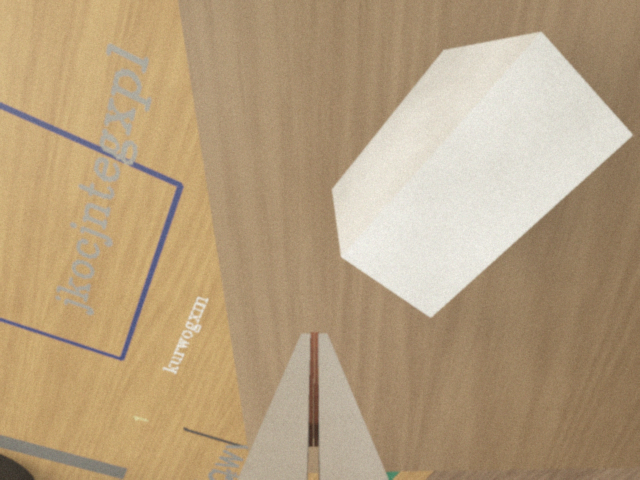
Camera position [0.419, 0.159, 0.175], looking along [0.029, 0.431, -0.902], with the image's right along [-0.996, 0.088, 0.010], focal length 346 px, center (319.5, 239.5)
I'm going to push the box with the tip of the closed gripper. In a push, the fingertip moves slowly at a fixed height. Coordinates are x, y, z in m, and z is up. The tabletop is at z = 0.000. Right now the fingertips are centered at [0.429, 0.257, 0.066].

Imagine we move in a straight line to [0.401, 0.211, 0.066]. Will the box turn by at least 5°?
Yes

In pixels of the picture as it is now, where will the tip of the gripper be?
[382, 234]

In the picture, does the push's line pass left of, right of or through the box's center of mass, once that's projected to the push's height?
Left of it

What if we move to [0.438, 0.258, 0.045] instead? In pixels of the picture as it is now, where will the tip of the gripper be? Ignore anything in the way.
[294, 313]

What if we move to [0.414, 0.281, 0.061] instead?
[352, 372]
